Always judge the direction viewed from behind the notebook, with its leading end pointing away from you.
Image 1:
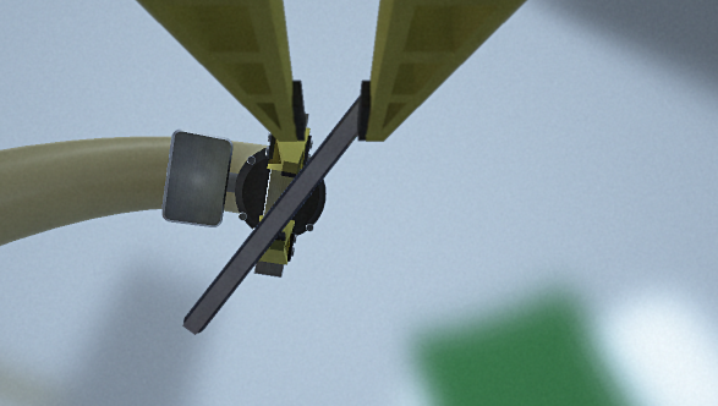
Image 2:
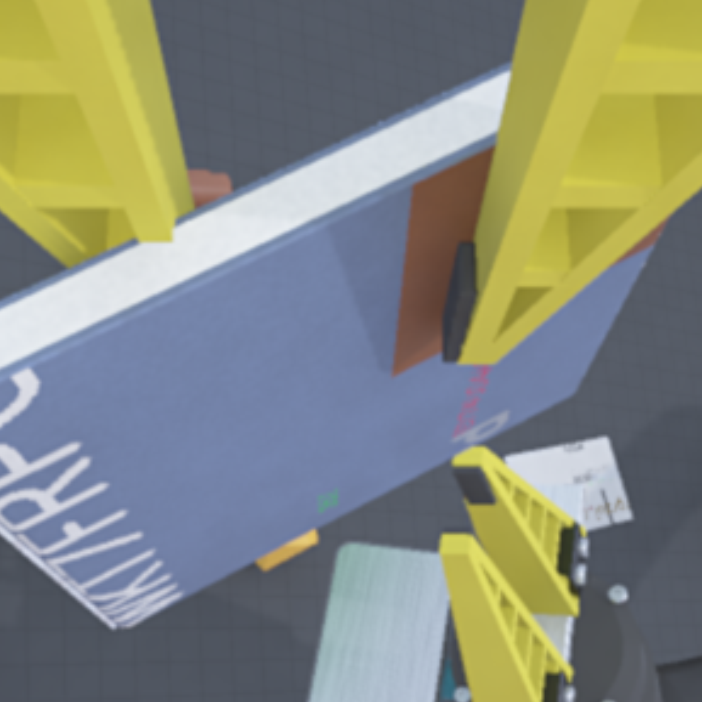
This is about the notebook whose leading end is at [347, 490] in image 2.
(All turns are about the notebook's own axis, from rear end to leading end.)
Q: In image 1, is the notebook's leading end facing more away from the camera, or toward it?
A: Toward
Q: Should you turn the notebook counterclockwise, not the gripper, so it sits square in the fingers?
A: No
